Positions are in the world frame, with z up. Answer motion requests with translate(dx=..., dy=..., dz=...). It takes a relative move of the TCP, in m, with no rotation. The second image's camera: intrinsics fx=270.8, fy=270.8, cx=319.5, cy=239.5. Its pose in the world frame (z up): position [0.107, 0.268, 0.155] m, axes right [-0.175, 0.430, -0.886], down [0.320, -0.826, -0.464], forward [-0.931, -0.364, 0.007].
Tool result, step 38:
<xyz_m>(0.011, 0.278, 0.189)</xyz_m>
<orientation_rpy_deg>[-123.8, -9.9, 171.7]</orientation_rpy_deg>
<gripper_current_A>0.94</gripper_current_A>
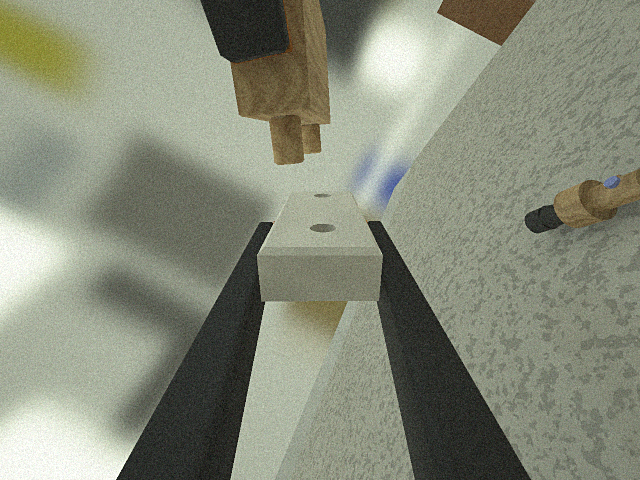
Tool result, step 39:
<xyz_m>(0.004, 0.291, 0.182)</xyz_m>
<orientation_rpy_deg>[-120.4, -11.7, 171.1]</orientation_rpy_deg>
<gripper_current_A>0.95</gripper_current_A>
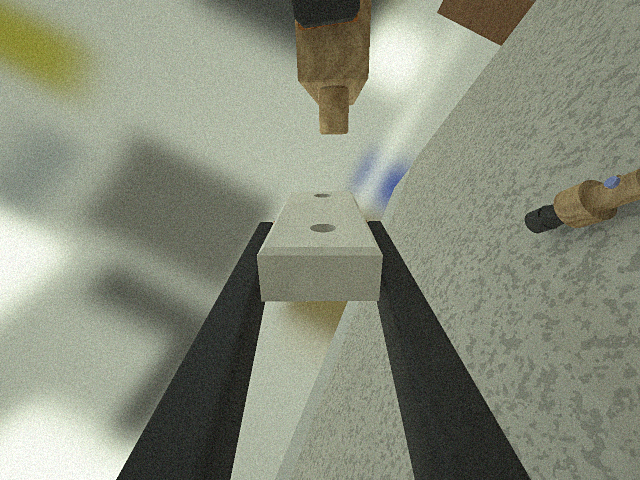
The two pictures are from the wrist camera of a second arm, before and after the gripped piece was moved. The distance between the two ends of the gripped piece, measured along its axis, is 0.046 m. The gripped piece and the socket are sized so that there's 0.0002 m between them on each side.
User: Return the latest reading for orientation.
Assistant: [-120.4, -11.7, 171.1]

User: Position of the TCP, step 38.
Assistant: (0.011, 0.278, 0.189)
